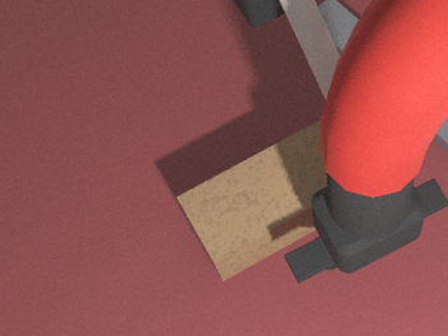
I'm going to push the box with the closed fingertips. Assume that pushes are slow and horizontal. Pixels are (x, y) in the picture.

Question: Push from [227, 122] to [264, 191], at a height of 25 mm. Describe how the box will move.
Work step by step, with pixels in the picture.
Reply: In the picture, it goes mostly down.
The center of mass is at [270, 202].
The push's line passes through the center of mass.
Pushing down, through the center of mass, slides it with almost no turn.
Answer: It slides along with almost no turn.
